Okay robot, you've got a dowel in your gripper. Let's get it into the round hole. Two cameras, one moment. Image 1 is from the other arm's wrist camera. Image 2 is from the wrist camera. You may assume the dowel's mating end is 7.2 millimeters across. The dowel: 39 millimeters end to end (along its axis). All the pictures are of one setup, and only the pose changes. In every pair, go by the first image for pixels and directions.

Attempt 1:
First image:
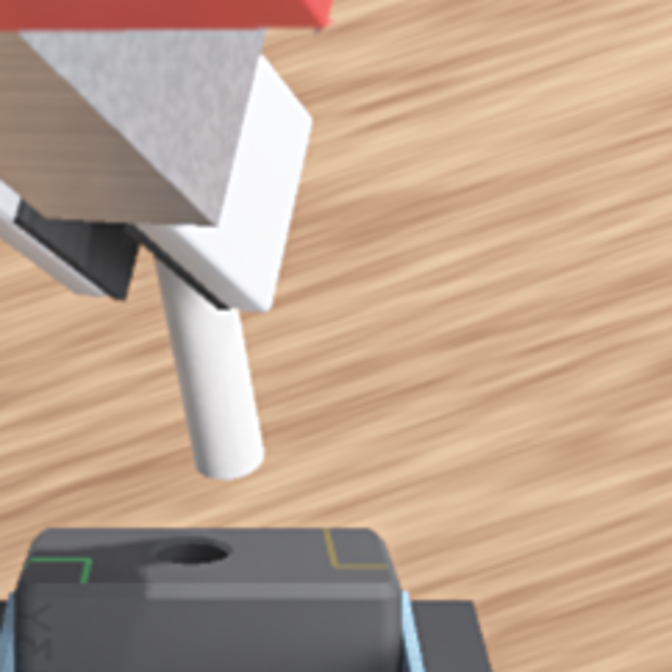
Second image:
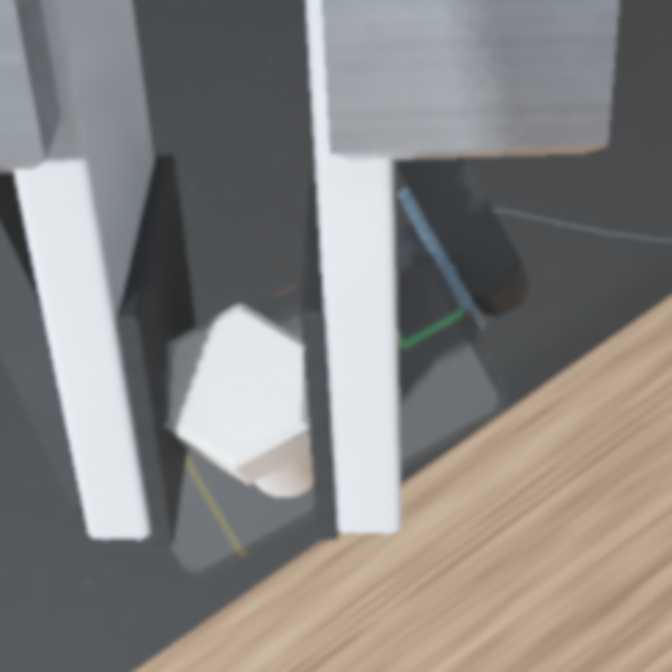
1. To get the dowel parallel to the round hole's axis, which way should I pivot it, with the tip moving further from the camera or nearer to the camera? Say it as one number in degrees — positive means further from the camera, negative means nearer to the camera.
-19
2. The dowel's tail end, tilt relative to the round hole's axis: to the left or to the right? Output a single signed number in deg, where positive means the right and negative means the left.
-9
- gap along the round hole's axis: 9.7 mm

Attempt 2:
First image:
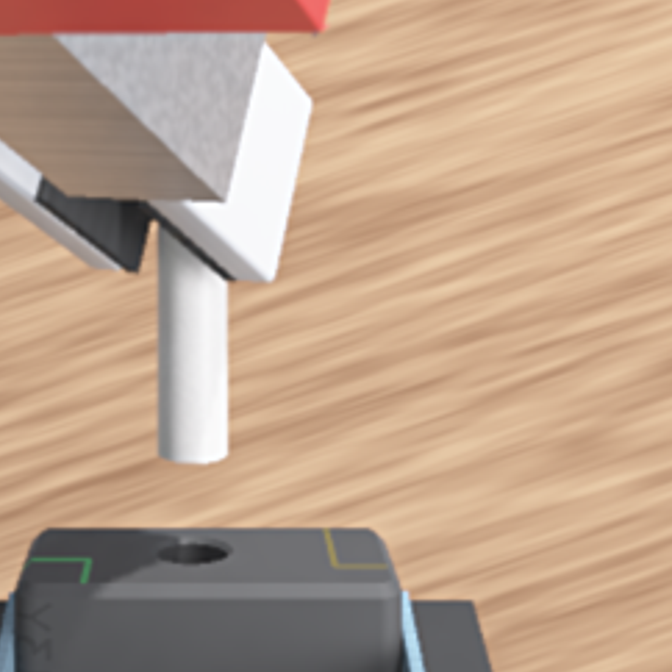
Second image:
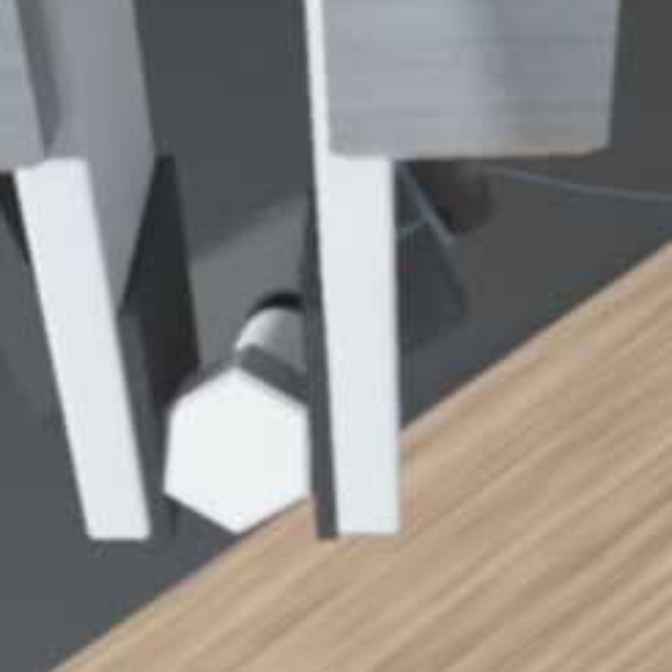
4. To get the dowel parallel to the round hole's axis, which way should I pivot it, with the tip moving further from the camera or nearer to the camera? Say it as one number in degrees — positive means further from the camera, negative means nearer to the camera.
0
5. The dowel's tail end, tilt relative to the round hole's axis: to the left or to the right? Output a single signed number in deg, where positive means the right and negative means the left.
0
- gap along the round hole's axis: 10.2 mm

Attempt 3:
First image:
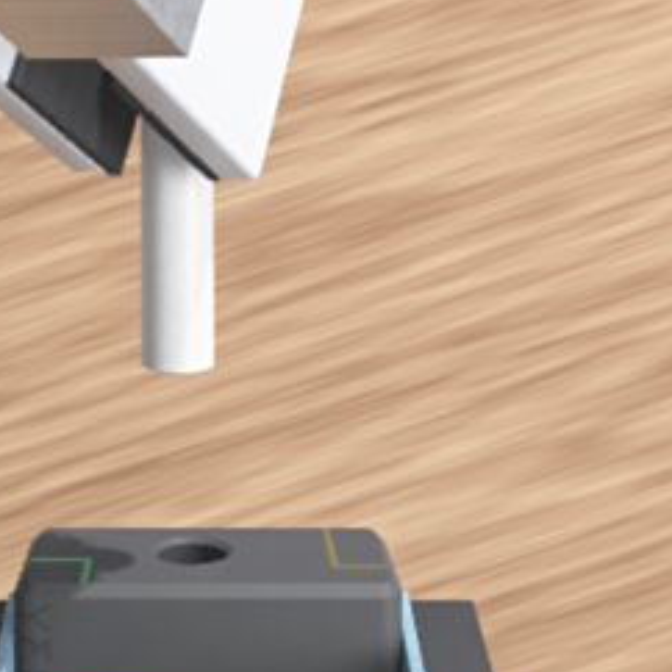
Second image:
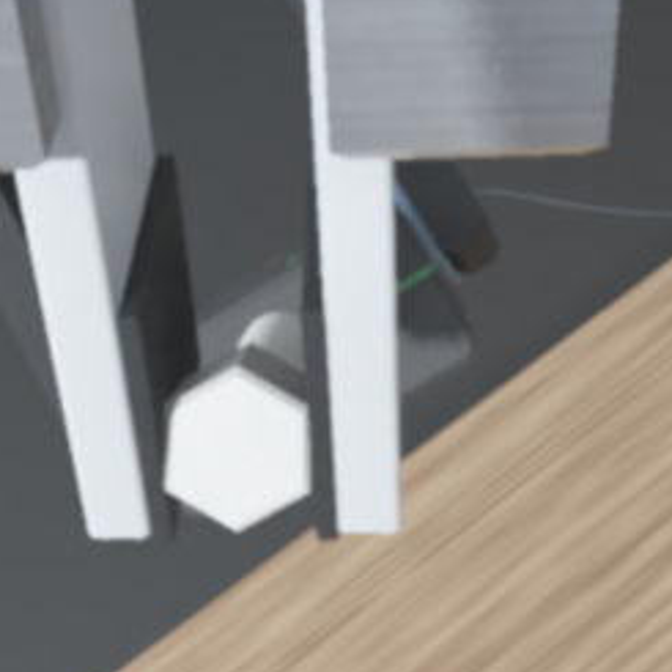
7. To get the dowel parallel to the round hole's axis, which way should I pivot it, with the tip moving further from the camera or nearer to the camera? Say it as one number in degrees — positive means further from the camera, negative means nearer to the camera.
0
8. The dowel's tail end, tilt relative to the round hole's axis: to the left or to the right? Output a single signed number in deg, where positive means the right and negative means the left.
0
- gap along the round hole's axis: 20.8 mm

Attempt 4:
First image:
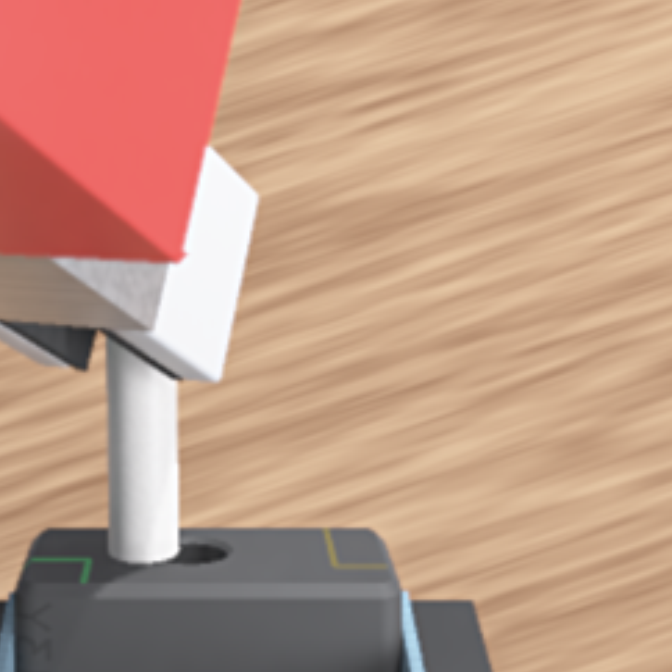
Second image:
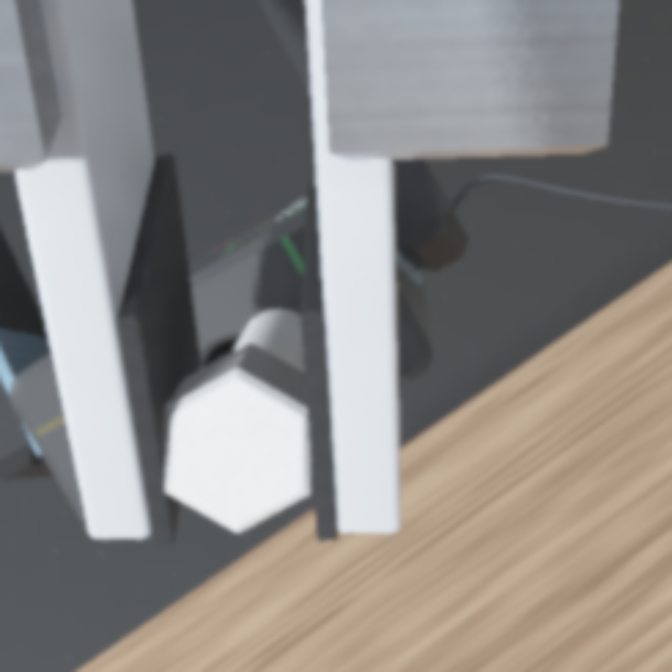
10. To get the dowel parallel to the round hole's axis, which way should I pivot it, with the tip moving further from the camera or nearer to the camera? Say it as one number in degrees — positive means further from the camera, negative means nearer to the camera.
0
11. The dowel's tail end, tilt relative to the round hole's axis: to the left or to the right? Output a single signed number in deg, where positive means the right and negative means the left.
-1
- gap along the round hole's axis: 0.2 mm

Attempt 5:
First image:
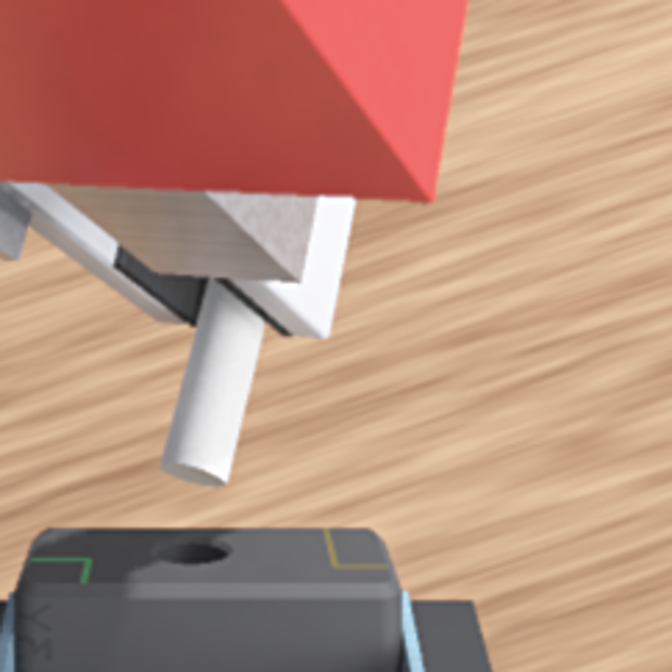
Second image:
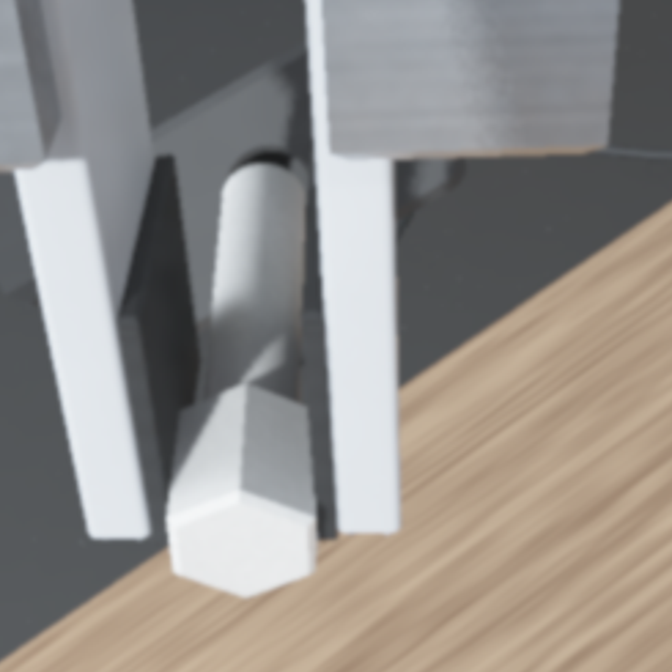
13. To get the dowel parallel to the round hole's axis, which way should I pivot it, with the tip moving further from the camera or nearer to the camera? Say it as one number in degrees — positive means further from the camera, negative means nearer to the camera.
30
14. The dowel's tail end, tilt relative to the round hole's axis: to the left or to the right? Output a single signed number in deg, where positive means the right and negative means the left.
14
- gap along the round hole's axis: 7.9 mm
